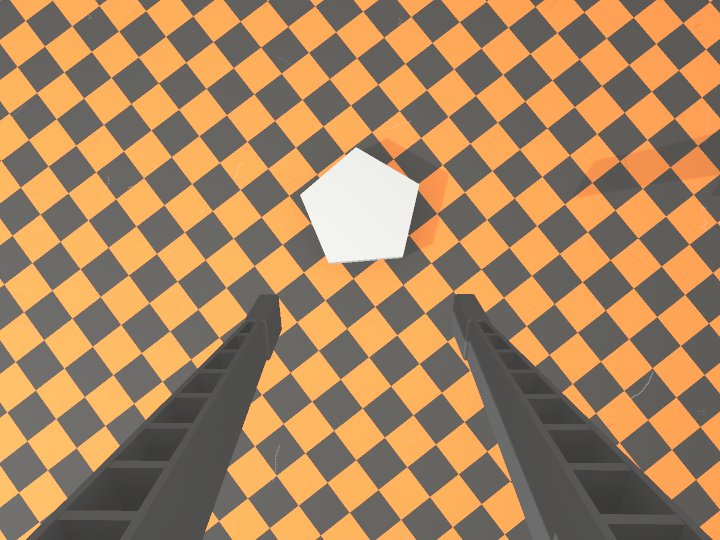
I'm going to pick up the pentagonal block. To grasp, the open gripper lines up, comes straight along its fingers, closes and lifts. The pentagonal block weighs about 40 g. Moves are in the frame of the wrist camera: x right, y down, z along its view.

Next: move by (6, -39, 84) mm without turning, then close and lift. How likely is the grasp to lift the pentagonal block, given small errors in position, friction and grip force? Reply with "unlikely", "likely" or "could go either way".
unlikely

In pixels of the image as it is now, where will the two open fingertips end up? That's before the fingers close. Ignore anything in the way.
(320, 232) and (429, 232)

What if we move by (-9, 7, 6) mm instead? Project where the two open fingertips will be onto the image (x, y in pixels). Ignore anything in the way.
(260, 329) and (425, 329)

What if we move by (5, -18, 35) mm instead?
(306, 267) and (445, 267)

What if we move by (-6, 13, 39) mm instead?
(285, 329) and (420, 329)

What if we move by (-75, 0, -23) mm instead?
(34, 320) and (237, 320)

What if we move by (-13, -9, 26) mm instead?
(263, 287) and (409, 286)

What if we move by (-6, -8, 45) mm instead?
(287, 285) and (418, 285)

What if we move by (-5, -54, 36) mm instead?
(285, 191) and (423, 190)

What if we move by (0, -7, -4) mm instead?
(278, 295) and (454, 295)
